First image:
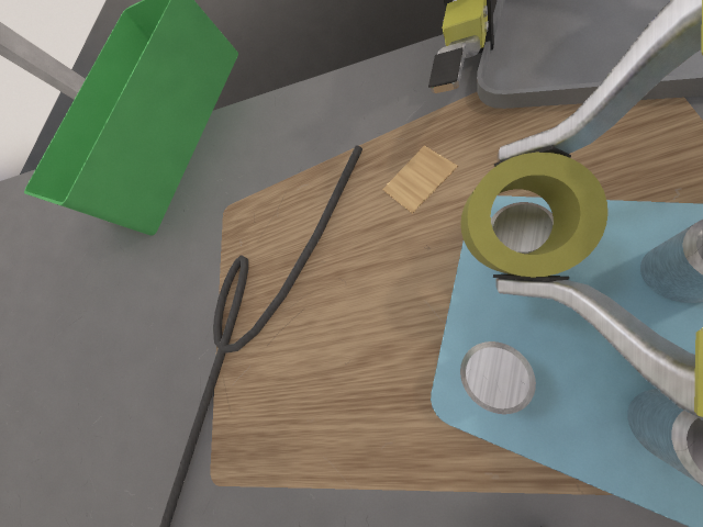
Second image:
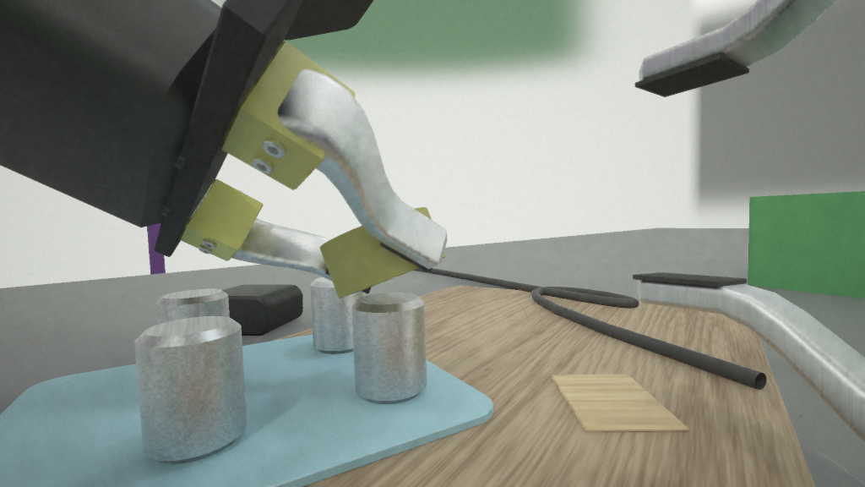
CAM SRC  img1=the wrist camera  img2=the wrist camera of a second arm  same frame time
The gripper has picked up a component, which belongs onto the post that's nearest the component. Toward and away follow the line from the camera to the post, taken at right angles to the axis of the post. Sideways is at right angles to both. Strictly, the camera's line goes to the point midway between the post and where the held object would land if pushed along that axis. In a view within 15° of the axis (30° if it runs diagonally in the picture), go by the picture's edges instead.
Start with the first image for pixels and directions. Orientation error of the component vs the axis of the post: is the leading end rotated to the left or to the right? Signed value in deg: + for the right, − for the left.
-15
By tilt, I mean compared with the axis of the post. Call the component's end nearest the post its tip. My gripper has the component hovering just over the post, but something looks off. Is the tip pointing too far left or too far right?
Too far left.
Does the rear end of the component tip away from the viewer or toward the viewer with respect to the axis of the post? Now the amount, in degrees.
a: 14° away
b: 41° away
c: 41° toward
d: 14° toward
d
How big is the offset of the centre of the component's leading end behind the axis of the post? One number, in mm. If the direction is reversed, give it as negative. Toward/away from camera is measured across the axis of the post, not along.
-1
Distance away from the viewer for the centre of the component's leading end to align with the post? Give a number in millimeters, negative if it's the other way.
1
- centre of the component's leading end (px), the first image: (515, 222)
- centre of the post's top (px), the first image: (521, 227)
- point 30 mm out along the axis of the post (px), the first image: (533, 186)
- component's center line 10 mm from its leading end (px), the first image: (525, 218)
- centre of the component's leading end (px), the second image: (393, 277)
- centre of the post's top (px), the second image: (388, 298)
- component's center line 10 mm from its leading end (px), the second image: (382, 248)
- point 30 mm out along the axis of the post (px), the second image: (384, 205)
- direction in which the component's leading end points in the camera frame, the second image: [0.36, 0.93, -0.03]
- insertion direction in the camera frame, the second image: [0.03, 1.00, 0.07]
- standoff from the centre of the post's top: 6 mm
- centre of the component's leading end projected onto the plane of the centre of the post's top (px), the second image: (394, 296)
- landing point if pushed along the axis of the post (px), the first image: (513, 229)
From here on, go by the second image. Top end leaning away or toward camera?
away
